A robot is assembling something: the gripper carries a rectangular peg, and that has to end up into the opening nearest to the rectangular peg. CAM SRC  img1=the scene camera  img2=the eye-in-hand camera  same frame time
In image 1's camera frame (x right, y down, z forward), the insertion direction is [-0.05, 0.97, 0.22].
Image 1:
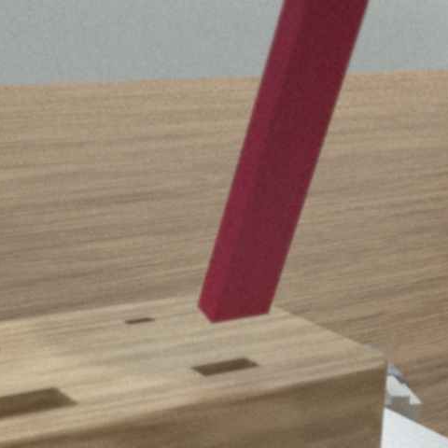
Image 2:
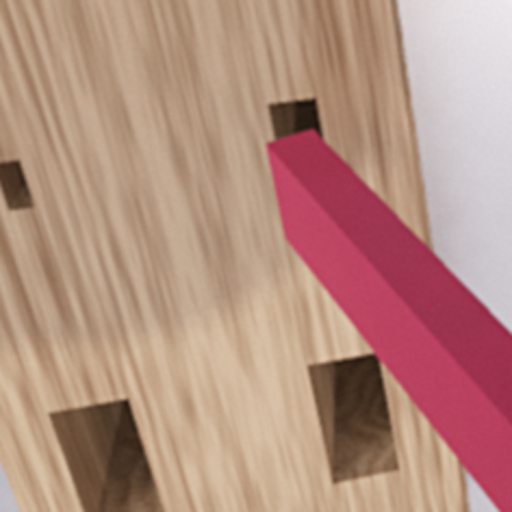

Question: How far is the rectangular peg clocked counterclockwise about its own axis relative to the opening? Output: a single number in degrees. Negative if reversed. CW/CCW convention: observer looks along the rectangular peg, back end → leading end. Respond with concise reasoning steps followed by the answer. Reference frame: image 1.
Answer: Across its leading end, its midline runs from (207, 317) to (256, 309)
Matched to the opening, that would run from (207, 317) to (256, 309)
So it's rolled about 0°
Answer: 0
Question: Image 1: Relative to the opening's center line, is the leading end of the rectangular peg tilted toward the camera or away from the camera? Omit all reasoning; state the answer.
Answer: away
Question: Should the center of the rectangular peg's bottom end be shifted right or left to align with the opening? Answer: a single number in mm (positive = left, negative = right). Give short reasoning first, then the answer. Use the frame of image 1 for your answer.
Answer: Leading end at (231, 313), opening at (225, 366)
Gap along the axis ≈ 10.3 mm
Pushed straight in, it lands at (229, 366)
Its miss has a component of 3.4 px right
Scale that way ≈ 5.33 px/mm
Offset = 3.4 / 5.33 = 0.6 mm
Answer: 0.6
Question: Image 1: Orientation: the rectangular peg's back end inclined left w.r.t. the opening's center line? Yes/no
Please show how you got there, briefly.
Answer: Leading end at (231, 313)
50 mm back along its center line: (304, 74)
If it were straight, that would be at (246, 42)
The difference has a component of 57.2 px right
At about 5.85 px/mm, that's 57.2 / 5.85 = 9.8 mm
Its back end leans asin(9.8 / 50) = 11° that way, so its leading end points left
Answer: no
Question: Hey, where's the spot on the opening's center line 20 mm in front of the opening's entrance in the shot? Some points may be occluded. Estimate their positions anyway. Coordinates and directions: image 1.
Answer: (231, 263)
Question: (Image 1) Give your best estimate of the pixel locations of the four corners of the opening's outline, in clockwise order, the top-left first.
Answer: (188, 367), (245, 357), (262, 366), (205, 376)
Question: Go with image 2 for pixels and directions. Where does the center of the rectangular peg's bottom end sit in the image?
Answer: (296, 181)
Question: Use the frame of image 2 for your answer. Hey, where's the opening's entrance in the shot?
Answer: (301, 147)
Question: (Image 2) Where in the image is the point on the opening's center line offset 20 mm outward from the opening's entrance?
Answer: (293, 229)
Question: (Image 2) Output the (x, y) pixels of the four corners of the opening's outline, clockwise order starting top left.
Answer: (267, 103), (316, 97), (333, 188), (286, 195)
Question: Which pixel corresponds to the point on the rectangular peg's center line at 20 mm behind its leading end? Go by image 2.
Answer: (364, 259)
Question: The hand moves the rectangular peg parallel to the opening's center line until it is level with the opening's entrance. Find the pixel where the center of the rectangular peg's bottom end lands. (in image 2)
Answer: (300, 141)
